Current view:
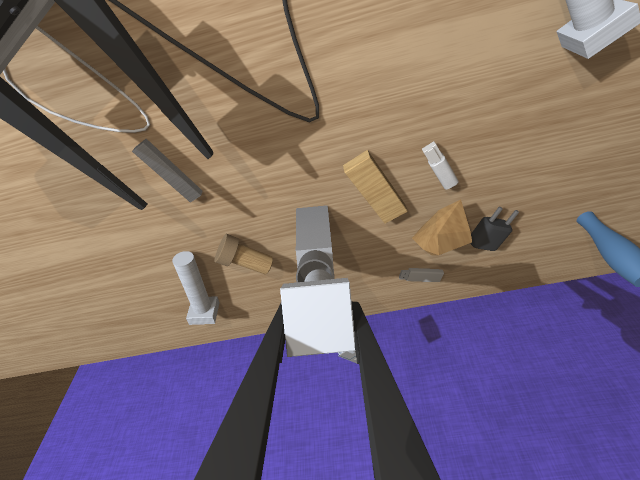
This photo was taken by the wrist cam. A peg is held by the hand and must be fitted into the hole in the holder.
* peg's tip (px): x=318, y=283
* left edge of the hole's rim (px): x=297, y=276
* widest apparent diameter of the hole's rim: 34 px
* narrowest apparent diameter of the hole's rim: 33 px
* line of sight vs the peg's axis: 9.4°
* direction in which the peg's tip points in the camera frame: [0.00, -0.04, 1.00]
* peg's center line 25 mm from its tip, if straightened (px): x=318, y=295
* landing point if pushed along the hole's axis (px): x=319, y=277

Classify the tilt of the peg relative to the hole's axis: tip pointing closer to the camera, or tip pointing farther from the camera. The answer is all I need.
farther

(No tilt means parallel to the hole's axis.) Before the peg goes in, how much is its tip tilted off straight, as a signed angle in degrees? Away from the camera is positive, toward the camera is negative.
+8.9°
